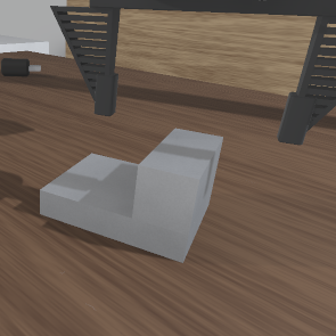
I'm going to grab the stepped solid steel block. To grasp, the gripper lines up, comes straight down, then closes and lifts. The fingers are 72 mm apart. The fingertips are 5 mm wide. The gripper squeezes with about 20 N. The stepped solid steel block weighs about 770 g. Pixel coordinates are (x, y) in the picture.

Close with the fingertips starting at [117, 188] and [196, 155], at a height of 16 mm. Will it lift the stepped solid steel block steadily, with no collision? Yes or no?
No
